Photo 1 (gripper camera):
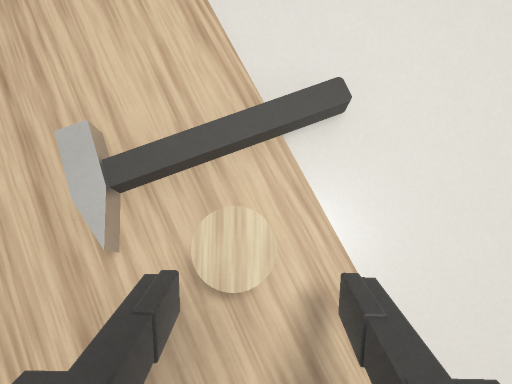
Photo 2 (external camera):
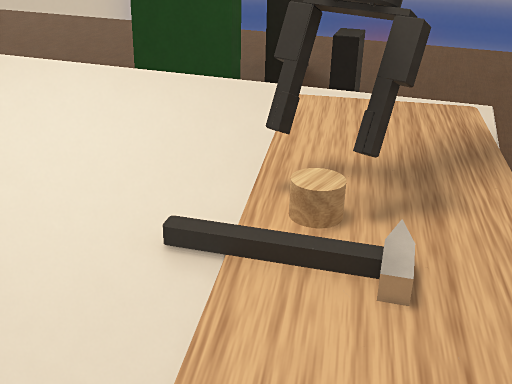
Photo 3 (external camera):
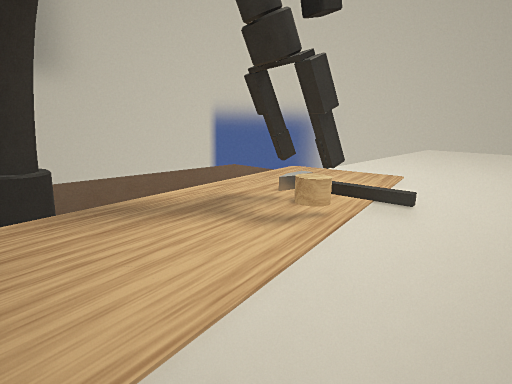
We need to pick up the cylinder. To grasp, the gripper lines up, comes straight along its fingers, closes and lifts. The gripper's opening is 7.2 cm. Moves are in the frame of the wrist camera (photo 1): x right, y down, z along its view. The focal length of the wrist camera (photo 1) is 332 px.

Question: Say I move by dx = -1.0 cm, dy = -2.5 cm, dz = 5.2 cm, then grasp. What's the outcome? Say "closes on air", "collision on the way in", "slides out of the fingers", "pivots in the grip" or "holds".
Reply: holds

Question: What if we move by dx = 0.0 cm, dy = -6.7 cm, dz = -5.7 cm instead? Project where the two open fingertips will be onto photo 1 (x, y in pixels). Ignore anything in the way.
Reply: (133, 115) and (390, 117)

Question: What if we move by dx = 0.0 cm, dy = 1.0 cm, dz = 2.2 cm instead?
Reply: (189, 298) and (328, 300)

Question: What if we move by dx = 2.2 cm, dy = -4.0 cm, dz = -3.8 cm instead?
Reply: (219, 205) and (433, 208)
